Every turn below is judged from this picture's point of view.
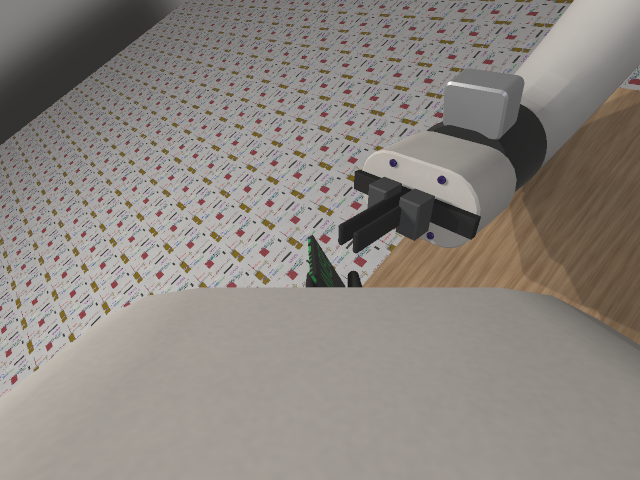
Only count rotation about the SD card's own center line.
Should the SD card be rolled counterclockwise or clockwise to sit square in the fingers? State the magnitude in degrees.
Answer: 30° clockwise
